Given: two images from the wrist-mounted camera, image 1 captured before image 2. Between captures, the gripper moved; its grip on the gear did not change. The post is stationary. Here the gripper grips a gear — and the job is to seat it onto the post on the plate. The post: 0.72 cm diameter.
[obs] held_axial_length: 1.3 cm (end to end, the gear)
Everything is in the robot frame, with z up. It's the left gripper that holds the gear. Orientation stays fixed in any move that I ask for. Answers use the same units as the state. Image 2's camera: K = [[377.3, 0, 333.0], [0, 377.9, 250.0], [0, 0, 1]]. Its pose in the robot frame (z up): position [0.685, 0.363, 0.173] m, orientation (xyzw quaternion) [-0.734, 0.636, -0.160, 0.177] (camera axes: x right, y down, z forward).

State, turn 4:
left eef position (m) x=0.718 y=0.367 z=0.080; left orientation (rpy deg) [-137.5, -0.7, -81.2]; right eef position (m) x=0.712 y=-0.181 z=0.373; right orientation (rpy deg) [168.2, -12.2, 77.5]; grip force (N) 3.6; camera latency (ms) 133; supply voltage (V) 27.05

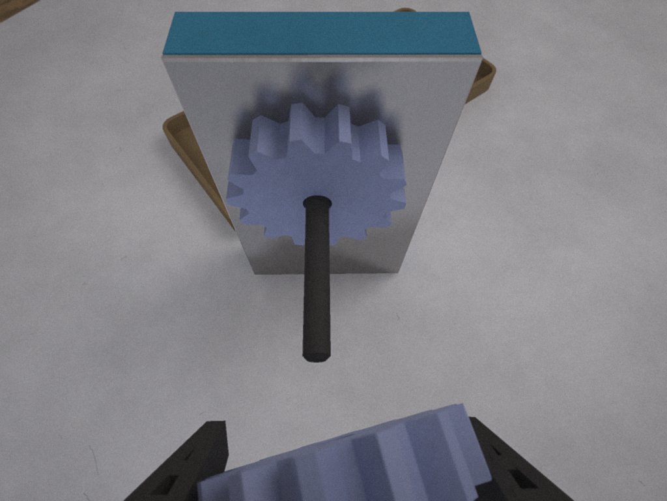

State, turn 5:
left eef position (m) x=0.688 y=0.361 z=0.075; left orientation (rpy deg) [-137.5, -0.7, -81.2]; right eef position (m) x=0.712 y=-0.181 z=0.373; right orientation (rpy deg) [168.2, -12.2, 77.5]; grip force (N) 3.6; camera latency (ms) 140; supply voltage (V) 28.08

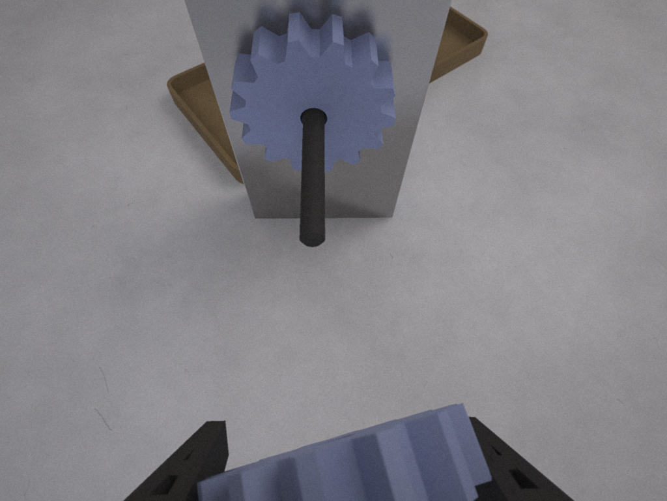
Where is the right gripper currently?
x=0.712 y=-0.181 z=0.373
